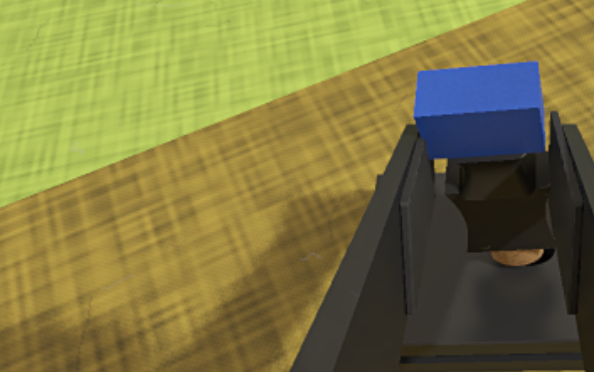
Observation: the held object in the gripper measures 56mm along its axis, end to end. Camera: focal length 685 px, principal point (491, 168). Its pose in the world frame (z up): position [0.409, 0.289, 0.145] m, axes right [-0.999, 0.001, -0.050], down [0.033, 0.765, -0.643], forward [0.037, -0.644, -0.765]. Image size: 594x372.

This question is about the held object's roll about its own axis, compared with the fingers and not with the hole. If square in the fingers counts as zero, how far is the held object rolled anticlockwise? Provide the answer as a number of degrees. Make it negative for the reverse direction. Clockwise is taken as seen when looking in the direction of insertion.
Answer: -1
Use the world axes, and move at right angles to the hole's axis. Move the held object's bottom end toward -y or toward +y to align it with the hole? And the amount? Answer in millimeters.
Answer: 2.4 mm -y
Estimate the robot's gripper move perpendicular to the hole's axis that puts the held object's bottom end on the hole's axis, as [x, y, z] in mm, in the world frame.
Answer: [-1.9, -2.4, 0.0]
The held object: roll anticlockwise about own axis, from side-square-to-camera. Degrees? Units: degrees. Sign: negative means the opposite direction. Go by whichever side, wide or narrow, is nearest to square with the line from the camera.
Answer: -12
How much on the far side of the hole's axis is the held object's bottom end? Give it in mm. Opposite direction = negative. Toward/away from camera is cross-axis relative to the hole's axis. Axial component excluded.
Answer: -2.4
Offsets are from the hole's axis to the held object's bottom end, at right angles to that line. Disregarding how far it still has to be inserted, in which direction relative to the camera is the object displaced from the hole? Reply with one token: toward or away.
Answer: toward
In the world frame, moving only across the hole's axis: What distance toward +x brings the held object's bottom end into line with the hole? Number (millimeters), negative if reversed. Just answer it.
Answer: -1.9
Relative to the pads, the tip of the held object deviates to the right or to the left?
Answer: right
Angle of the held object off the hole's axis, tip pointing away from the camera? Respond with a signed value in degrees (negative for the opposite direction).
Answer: +6
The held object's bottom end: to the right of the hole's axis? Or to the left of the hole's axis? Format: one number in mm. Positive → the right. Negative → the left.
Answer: -1.9
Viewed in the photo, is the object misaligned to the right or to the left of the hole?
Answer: Left
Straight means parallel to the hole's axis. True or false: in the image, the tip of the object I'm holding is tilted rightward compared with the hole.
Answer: True
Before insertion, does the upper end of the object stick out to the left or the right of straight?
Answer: left
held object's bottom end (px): (517, 252)
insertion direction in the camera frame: [0.05, 0.64, 0.76]
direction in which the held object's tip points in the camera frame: [0.14, 0.55, 0.82]
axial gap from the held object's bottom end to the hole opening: 3.0 mm
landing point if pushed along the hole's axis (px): (517, 260)
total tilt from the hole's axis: 8 deg
